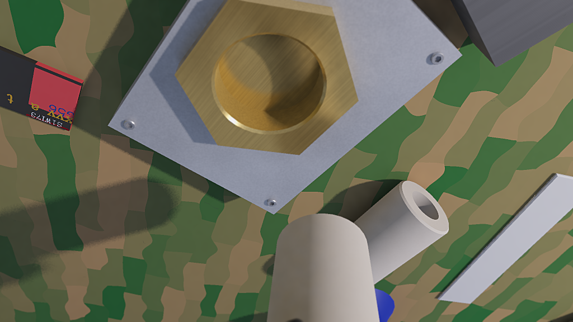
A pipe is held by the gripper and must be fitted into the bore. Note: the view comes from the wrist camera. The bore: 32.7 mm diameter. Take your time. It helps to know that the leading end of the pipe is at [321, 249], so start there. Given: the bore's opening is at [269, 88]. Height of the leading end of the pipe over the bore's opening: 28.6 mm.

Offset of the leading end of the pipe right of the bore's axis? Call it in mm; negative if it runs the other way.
12.6
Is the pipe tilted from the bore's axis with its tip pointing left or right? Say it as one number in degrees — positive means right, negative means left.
4.9
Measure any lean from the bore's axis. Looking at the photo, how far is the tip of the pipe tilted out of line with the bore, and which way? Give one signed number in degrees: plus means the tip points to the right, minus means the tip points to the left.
4.9°
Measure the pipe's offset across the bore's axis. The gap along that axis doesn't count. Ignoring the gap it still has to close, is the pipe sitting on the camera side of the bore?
No
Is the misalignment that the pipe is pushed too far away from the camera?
Yes
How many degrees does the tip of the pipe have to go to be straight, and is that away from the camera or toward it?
9.3°, toward the camera
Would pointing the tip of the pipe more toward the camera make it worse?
No
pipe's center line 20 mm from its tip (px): [322, 302]
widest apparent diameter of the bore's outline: 109 px
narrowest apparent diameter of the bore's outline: 96 px
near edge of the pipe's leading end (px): [321, 213]
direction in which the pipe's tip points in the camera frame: [0.07, -0.52, 0.85]
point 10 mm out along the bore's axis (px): [269, 106]
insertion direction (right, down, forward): [-0.03, -0.65, 0.76]
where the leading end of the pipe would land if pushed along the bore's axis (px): [314, 185]
